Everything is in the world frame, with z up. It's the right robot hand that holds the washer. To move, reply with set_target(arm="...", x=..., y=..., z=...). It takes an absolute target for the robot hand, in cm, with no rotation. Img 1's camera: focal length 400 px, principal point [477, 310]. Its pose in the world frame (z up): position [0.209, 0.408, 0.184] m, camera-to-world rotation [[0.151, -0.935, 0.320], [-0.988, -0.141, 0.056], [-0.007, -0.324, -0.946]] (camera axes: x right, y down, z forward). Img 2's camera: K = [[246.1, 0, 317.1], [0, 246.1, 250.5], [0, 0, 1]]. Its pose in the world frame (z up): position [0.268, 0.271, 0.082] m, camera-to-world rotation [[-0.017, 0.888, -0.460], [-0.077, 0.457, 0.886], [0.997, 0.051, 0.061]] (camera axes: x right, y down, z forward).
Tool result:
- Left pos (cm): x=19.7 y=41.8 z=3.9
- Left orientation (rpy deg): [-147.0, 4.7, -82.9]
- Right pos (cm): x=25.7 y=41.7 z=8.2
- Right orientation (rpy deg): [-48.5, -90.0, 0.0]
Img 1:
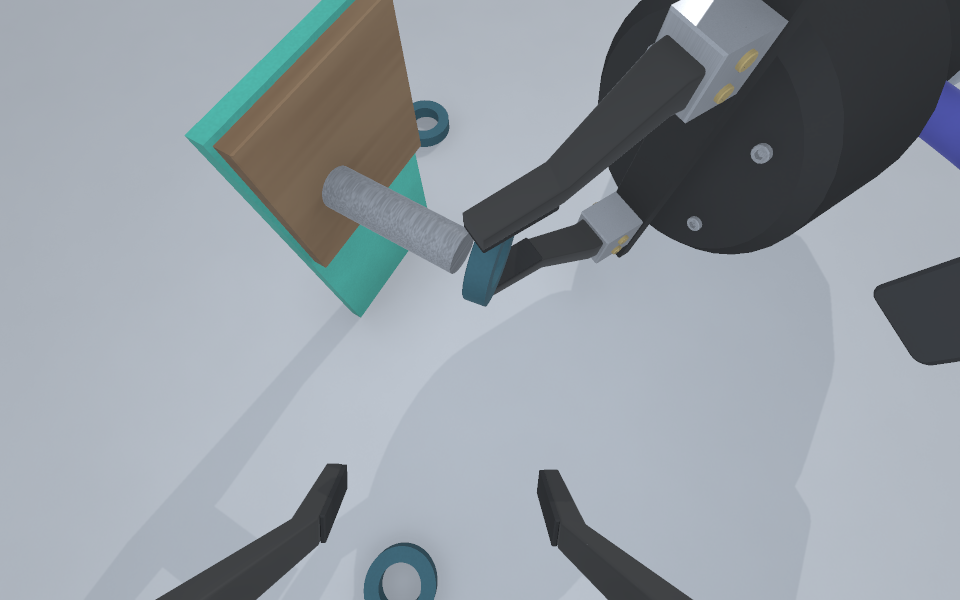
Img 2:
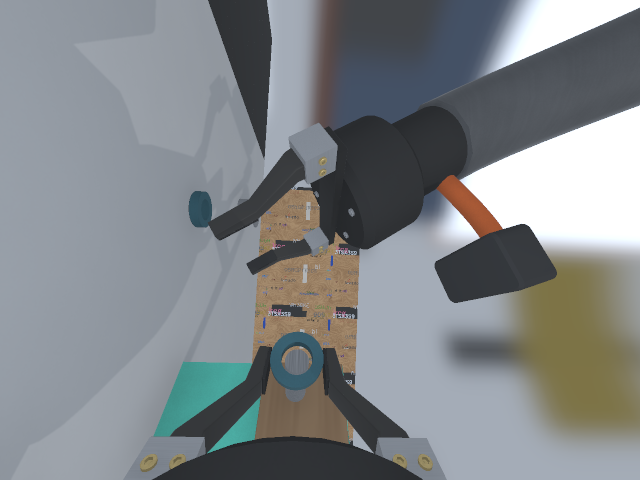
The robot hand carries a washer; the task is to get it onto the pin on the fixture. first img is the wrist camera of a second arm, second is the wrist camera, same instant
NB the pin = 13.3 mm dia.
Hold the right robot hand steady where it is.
set_target(arm="right", x=25.7, y=41.7, z=8.2)
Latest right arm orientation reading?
[-48.5, -90.0, 0.0]
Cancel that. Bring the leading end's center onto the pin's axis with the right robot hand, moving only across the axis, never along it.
set_target(arm="right", x=25.5, y=41.8, z=8.2)
